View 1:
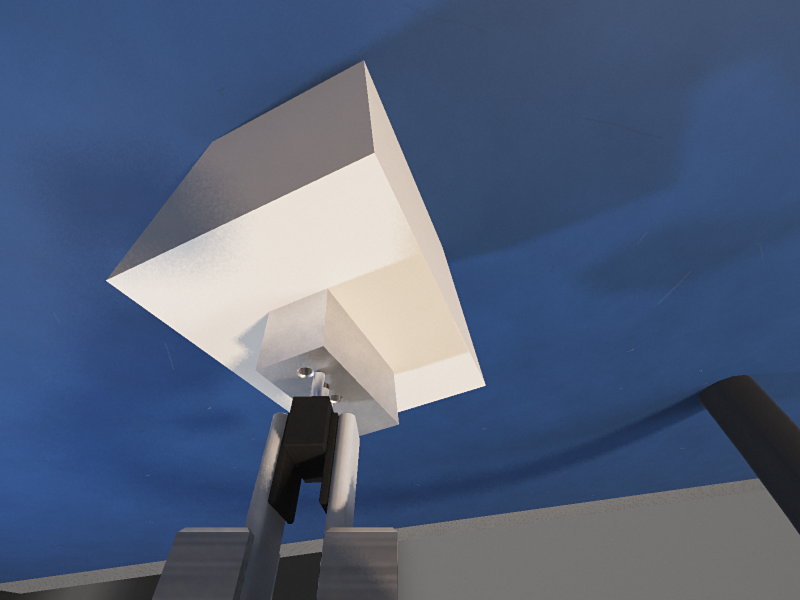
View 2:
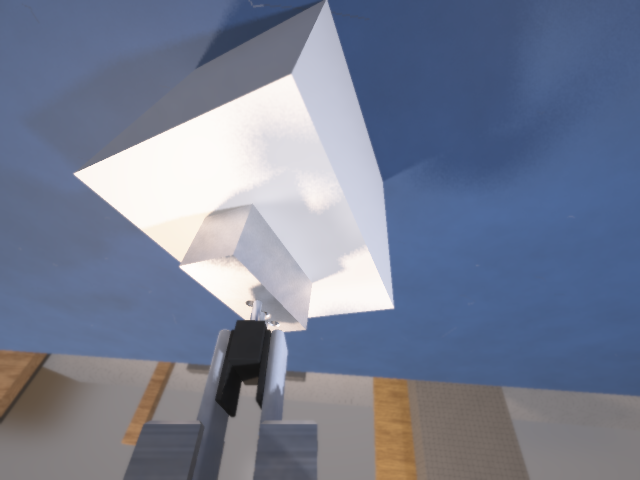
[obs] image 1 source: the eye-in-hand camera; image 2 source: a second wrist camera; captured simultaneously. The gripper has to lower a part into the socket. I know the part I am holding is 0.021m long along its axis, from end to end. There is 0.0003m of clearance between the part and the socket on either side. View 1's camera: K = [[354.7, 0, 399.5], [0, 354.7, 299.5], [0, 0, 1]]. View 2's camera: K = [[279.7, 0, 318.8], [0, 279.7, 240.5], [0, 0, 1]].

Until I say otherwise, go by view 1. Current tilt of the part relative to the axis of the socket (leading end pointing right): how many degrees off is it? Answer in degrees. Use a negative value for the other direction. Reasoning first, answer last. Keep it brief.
Leading end at (323, 390)
20 mm back along its center line: (313, 460)
If it were straight, that would be at (319, 459)
The difference has a component of 5.8 px left
At about 4.08 px/mm, that's 5.8 / 4.08 = 1.4 mm
Its rear end leans asin(1.4 / 20) = 4° that way, so its leading end points right
So: 4
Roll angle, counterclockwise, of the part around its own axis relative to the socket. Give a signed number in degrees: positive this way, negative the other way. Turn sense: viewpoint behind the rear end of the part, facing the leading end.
-23
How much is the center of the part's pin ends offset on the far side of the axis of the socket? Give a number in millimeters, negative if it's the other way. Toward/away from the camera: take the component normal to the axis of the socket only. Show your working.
View 1: leading end at (323, 390), socket at (321, 386)
View 2: leading end at (261, 313), socket at (263, 314)
Let g be the gap along the axis, d the offset away from view 1's camera, and s the offset to the right in view 1
s ≈ 0.8 mm
In view 1 it looks 1.0 mm out along the axis: 0.84 g + 0.54 d = 1.0
In view 2 it looks 0.0 mm out along the axis: 0.9 g - 0.43 d + 0.03 s = 0.0
Solving: g = 0.5 mm, d = 1.1 mm
So: 1.1
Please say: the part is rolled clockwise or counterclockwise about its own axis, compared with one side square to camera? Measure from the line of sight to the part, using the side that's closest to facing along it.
counterclockwise
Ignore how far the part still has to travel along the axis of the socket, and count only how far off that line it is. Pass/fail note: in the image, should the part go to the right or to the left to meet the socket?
To the left
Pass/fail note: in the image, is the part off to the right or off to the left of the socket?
Off to the right
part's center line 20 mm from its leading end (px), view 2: (251, 369)
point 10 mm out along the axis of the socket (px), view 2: (257, 340)
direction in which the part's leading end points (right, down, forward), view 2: [0.02, -0.73, 0.68]
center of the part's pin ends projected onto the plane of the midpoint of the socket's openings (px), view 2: (261, 312)
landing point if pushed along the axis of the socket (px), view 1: (323, 388)
